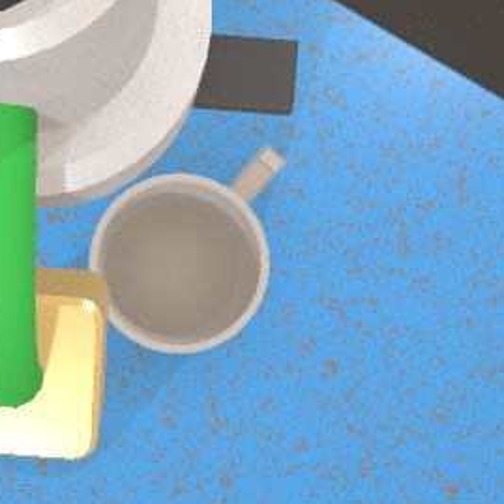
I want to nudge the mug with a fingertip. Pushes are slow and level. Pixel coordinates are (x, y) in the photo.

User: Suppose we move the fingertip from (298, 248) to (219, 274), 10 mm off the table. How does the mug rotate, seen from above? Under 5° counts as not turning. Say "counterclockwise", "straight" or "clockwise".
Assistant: clockwise
